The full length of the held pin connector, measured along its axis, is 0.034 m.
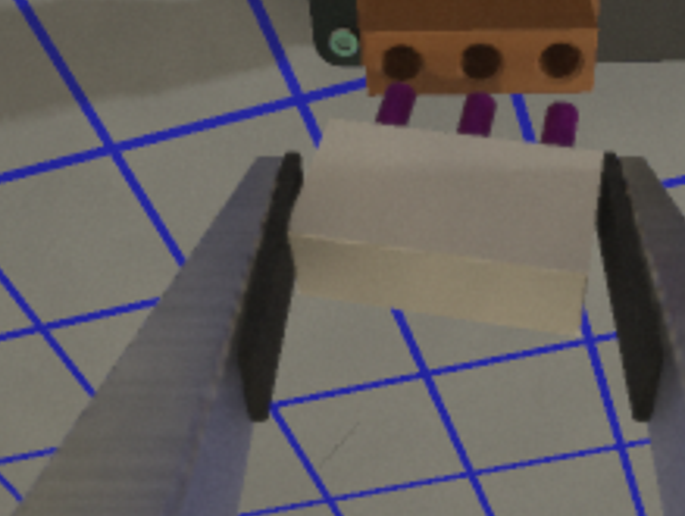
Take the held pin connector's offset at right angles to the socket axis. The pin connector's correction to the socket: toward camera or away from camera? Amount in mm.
Toward camera, 2 mm.
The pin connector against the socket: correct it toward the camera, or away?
toward the camera
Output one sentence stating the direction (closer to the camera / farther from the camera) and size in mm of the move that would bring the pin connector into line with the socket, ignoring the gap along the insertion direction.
Move it 2 mm closer to the camera.
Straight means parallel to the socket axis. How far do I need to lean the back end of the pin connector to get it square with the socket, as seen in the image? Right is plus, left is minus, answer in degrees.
12°
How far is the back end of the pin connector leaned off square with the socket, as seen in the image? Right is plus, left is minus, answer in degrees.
-12°
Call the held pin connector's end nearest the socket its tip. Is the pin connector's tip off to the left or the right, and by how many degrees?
The right, 12°
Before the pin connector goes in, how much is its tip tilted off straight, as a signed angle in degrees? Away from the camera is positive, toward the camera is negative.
-11°
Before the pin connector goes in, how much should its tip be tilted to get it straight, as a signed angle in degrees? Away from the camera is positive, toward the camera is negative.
+11°
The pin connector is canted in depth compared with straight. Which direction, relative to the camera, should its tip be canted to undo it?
Away from the camera
